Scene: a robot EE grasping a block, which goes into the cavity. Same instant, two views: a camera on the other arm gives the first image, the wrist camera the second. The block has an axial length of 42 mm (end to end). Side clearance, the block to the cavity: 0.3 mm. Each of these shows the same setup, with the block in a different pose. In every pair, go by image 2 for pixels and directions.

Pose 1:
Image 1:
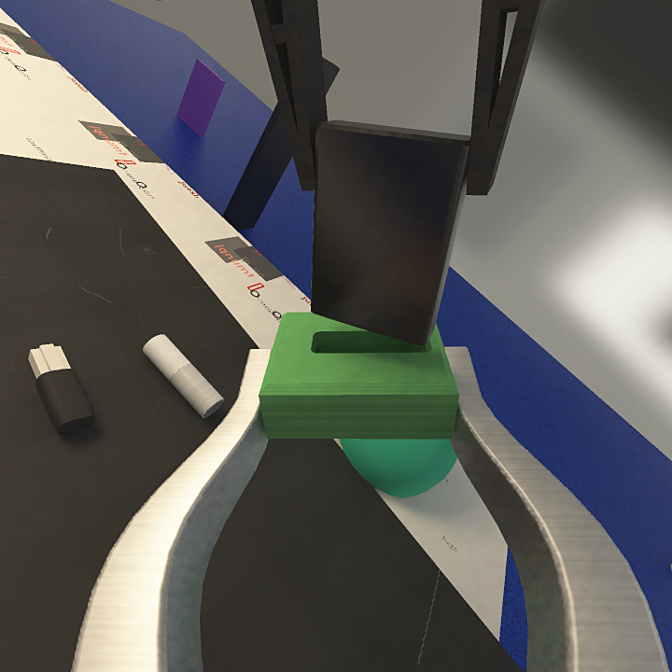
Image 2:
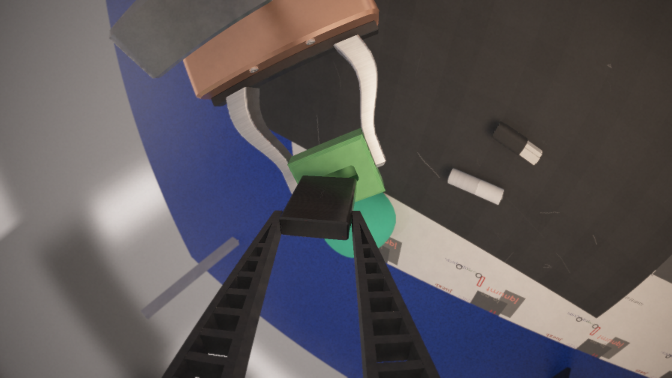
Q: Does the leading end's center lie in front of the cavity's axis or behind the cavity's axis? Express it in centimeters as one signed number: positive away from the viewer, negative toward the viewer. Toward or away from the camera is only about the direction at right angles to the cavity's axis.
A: -0.2

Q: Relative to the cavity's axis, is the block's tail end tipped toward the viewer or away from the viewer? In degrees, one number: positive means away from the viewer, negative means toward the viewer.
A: 3.0

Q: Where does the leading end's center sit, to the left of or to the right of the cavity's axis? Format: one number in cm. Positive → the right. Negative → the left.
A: -0.1

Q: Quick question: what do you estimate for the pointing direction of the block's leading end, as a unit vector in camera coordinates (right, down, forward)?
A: [0.14, -0.46, 0.88]

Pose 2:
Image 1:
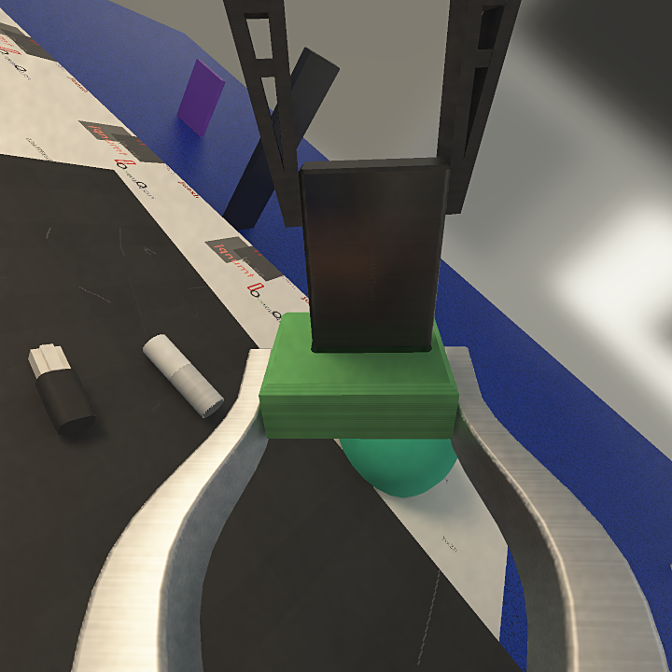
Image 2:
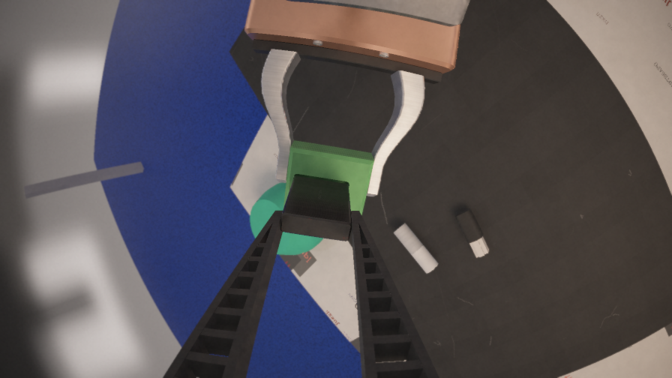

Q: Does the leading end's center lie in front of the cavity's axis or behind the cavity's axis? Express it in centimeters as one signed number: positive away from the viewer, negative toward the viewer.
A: 0.0

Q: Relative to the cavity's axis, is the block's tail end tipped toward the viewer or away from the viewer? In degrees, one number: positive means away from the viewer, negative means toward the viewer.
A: -0.2

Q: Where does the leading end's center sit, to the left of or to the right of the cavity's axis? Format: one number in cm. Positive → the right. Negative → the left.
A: 0.0

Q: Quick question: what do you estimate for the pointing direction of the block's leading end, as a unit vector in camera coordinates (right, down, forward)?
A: [0.00, -0.41, 0.91]

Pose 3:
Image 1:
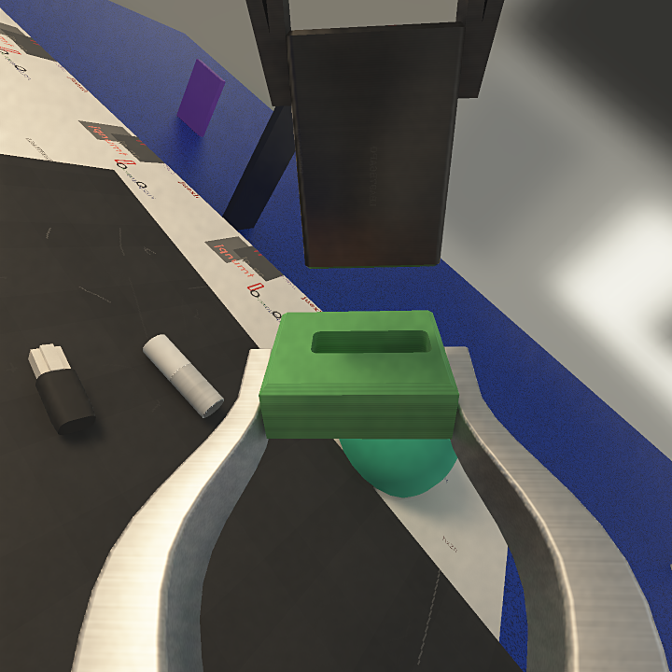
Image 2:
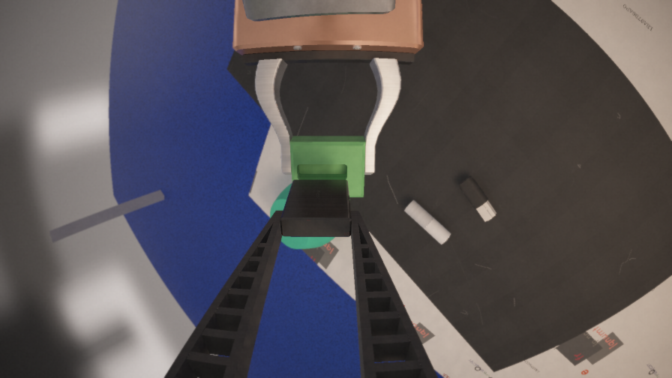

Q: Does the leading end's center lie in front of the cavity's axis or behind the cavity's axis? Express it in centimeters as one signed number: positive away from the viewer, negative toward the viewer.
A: 0.0

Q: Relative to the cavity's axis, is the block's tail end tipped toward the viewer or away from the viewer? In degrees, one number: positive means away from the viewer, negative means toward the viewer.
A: 0.0

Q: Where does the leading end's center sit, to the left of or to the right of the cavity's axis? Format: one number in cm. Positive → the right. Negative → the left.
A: 0.0

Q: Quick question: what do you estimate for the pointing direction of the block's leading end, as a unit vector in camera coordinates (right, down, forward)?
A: [0.00, -0.41, 0.91]

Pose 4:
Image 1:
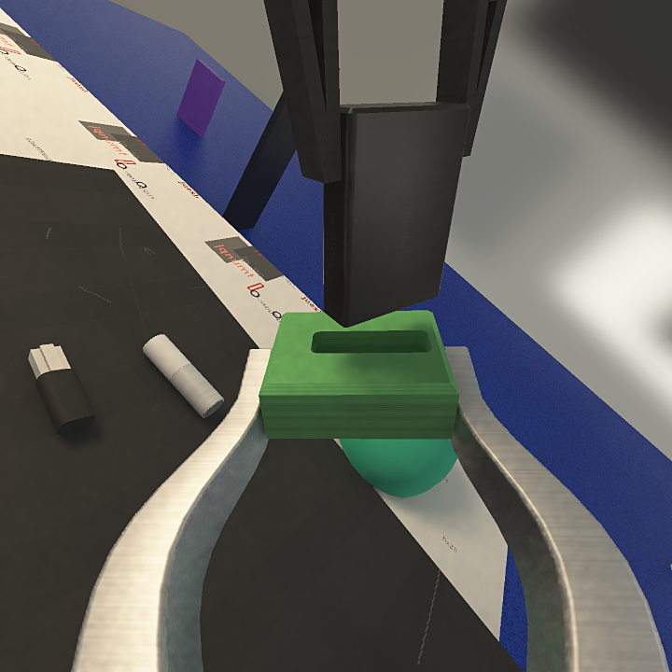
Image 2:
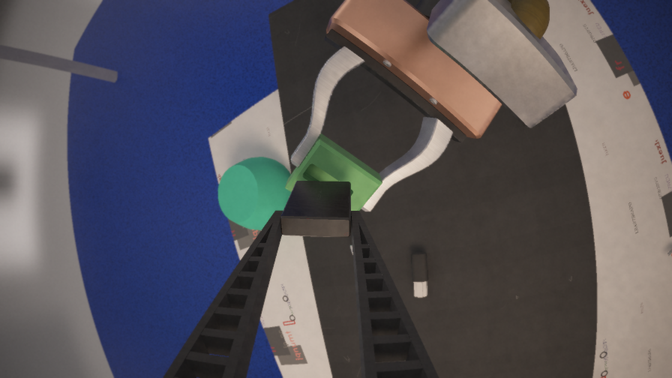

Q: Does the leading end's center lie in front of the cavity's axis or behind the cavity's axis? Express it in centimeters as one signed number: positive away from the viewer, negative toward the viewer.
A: -0.2

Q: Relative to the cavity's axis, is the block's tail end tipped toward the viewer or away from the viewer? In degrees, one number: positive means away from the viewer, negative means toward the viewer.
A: -1.5

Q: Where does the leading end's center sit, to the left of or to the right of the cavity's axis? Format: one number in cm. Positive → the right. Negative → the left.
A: -0.3

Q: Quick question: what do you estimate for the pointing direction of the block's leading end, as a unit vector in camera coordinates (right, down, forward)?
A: [0.04, -0.38, 0.92]
